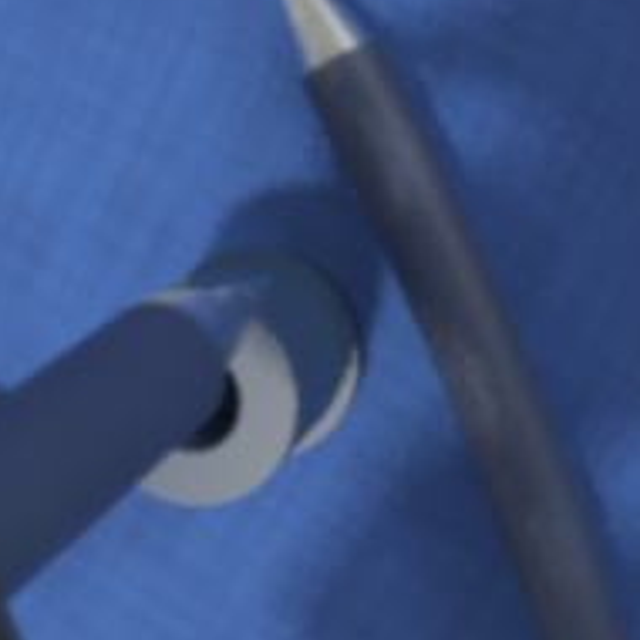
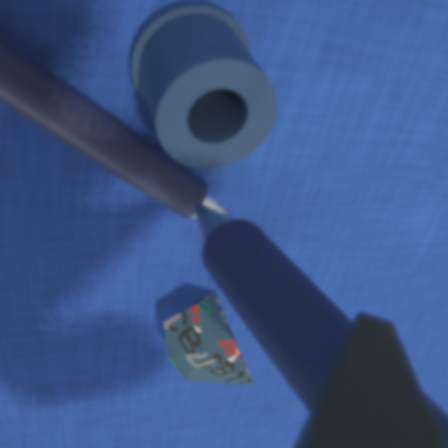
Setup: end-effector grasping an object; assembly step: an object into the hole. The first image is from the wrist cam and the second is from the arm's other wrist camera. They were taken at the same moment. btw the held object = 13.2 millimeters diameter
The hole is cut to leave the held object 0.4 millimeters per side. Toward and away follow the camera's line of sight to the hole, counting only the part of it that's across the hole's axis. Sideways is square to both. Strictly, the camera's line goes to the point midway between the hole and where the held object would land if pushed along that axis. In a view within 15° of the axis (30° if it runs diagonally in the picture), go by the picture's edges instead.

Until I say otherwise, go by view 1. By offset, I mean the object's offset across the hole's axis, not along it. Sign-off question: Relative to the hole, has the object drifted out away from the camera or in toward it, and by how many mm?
In toward the camera, 18.3 mm
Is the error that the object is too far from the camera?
No
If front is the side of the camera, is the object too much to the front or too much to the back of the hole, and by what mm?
Too much to the front, 18.3 mm.
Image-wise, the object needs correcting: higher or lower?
Lower
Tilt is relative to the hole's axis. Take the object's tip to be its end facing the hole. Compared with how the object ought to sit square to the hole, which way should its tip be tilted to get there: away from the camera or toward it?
Away from the camera
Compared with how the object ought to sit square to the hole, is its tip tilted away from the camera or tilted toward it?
Toward it
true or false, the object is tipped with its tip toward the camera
true
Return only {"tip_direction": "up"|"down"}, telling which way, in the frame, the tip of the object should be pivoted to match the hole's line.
{"tip_direction": "down"}
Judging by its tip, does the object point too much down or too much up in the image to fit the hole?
up
